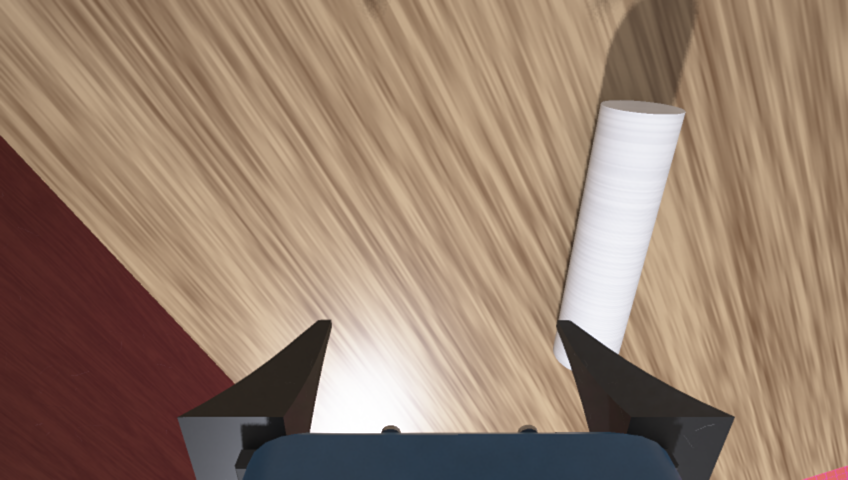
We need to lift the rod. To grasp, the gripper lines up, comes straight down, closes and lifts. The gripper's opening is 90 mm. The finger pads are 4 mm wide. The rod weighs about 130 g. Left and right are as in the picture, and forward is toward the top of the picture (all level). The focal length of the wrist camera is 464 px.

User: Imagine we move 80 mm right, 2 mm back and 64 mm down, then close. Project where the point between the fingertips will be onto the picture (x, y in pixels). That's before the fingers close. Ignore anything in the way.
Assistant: (590, 252)

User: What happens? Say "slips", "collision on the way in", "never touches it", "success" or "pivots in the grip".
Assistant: success

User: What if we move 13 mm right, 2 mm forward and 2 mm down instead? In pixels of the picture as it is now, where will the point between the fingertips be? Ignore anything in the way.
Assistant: (477, 315)

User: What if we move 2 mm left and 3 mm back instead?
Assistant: (438, 329)
